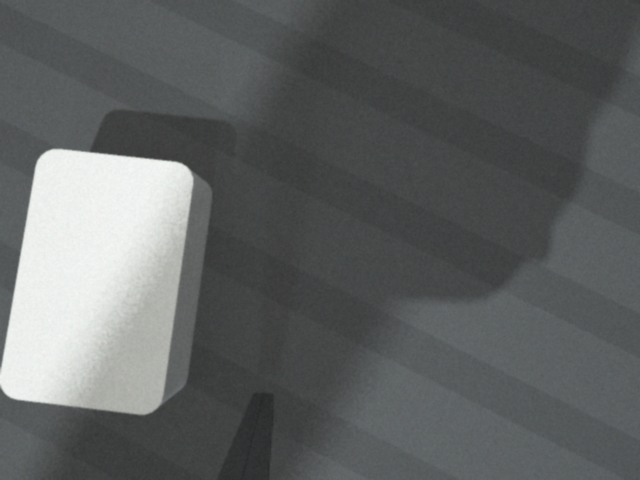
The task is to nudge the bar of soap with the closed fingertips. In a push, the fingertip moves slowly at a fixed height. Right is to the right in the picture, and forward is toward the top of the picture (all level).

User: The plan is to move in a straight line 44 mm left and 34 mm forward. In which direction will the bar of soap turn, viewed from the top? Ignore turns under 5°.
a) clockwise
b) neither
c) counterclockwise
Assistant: a

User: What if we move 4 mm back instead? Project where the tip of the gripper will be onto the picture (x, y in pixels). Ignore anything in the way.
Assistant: [264, 408]
